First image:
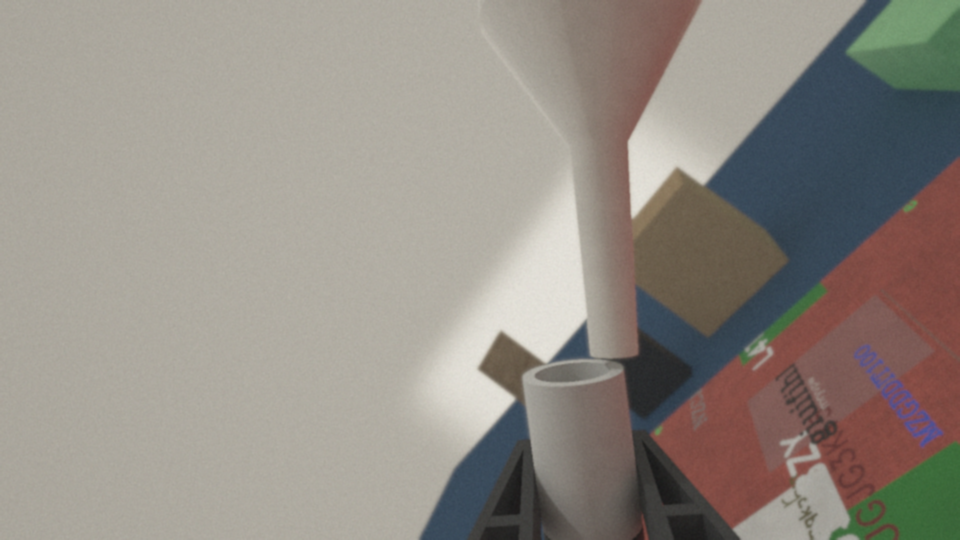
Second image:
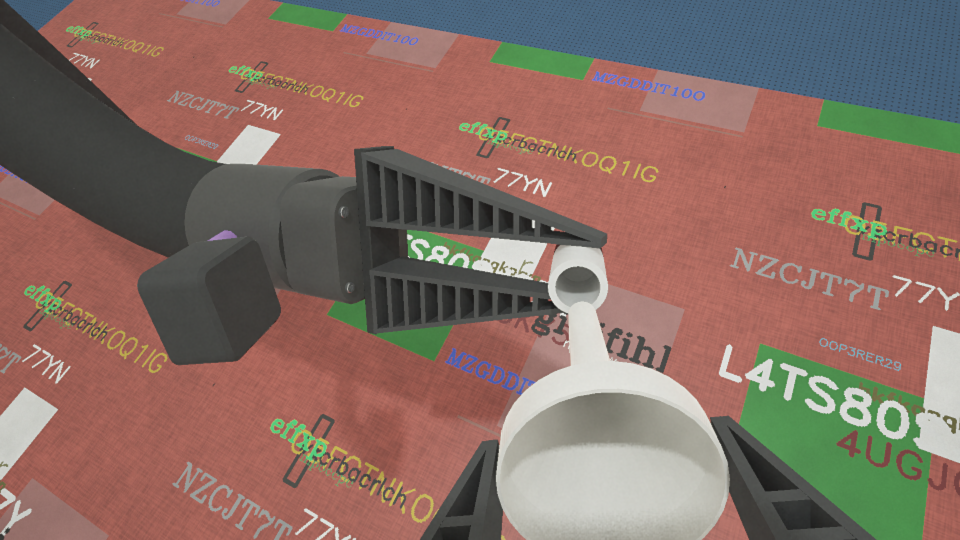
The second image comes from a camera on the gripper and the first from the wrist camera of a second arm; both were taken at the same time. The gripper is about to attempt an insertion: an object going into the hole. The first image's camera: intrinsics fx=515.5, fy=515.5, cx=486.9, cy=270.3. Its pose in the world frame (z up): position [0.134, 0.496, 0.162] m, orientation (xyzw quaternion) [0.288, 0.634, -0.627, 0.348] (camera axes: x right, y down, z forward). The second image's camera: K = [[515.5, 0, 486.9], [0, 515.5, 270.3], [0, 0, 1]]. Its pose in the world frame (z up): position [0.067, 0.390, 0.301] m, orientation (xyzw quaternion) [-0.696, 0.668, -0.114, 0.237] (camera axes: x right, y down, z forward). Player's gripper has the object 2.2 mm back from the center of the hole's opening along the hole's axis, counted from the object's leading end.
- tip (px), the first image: (614, 354)
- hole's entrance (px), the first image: (572, 371)
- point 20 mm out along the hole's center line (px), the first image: (559, 274)
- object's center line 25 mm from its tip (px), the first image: (605, 232)
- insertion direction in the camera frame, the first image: [0.13, 0.99, 0.04]
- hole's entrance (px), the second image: (577, 287)
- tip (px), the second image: (582, 314)
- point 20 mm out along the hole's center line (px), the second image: (577, 308)
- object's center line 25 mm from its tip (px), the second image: (587, 349)
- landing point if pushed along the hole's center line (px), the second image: (582, 311)
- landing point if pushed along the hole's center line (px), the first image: (615, 364)
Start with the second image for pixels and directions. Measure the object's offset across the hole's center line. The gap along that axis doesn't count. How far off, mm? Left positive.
-1.5 mm
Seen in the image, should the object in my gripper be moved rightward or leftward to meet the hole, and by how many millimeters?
Leftward, 1.5 mm
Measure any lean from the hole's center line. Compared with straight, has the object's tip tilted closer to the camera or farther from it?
Closer to the camera.
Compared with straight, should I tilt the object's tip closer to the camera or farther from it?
Farther from the camera.
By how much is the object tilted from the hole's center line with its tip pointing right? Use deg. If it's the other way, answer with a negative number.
-4
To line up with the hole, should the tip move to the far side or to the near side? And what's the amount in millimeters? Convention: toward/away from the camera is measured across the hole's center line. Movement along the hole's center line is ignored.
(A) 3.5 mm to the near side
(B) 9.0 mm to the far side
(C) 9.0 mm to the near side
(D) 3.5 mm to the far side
C
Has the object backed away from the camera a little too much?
Yes
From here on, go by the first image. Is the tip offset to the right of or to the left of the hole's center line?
right
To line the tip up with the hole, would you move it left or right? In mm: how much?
8.8 mm left
